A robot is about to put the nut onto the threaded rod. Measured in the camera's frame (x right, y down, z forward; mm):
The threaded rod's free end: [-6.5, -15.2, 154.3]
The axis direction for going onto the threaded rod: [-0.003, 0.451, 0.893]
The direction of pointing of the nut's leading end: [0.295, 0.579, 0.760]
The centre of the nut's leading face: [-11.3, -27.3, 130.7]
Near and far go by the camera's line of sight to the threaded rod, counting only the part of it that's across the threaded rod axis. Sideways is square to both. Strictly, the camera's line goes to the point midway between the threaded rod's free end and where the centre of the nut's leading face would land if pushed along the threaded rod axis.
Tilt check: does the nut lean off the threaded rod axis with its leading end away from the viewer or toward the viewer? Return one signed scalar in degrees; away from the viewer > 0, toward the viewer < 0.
-12
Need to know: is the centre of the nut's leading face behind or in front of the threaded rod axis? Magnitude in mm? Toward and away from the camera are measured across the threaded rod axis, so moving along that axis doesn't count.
1 mm behind
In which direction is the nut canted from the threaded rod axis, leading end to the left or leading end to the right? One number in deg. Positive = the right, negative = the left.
16
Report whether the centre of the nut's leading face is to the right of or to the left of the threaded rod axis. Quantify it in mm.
5 mm left
